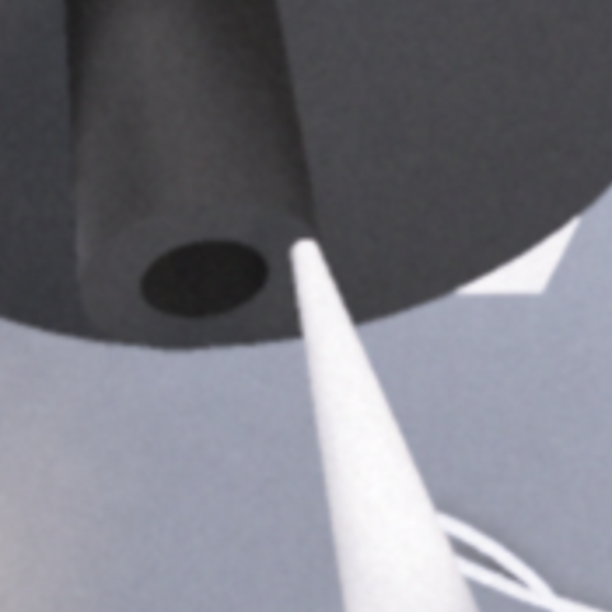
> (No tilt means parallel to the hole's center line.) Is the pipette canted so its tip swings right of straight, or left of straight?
Left
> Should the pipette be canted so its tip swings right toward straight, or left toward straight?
Right
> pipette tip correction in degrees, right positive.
4.7
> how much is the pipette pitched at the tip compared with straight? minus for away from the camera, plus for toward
-2.0°
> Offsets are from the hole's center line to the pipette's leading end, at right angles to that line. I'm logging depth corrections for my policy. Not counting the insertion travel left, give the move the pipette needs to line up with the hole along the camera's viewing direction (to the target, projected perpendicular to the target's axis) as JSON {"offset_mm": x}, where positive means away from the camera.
{"offset_mm": 9.4}
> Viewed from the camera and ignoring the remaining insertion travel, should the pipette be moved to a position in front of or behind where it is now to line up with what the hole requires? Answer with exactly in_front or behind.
behind
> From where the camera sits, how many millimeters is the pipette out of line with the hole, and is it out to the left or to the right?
8.3 mm, to the right
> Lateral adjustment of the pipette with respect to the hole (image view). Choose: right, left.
Left
